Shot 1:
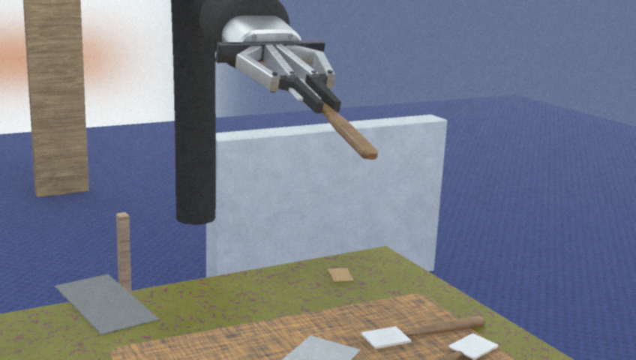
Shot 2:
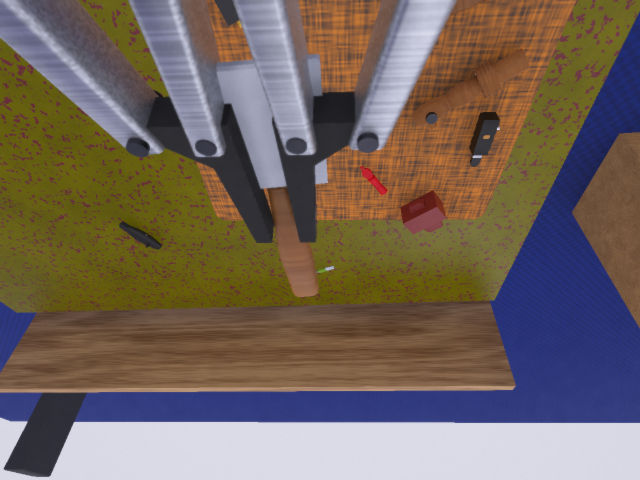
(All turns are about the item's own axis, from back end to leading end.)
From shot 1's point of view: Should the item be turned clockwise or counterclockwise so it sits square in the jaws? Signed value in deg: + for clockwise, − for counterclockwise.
-5
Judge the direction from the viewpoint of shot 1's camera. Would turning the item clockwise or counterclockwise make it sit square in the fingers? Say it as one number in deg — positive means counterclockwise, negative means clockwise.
5
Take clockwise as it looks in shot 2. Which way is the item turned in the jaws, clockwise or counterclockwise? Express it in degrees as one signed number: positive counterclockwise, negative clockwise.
5
